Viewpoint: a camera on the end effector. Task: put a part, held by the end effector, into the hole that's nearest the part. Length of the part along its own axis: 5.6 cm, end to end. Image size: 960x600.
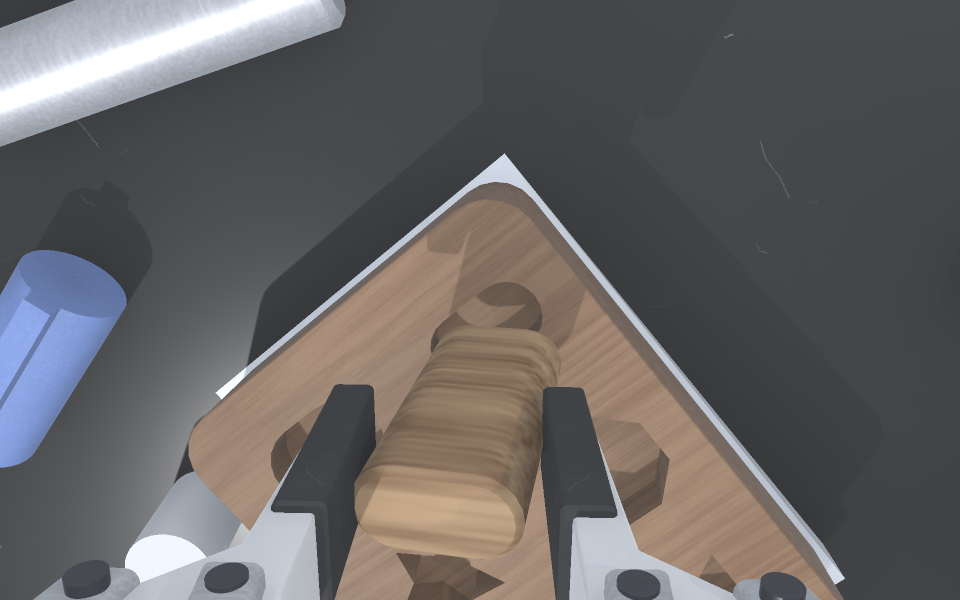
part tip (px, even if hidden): (498, 357)
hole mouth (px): (485, 332)
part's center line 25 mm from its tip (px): (475, 415)
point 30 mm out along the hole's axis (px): (474, 380)
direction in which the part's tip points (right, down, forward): [0.20, -0.36, 0.91]
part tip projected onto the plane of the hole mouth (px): (500, 348)
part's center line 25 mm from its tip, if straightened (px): (491, 402)
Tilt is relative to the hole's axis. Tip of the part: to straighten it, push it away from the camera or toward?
Away
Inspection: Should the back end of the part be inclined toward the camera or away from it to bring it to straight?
The back end should be inclined 8° toward the camera.
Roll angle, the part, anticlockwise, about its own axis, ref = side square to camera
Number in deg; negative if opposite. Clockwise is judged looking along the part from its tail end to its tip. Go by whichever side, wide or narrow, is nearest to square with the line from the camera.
+20
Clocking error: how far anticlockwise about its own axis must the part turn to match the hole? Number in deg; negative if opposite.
+40
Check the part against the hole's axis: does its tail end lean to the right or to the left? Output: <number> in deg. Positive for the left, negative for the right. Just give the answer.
+6
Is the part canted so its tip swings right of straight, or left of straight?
Right
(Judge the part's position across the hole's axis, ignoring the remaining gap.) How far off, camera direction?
3 mm too far from the camera.
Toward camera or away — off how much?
3 mm away from the camera.
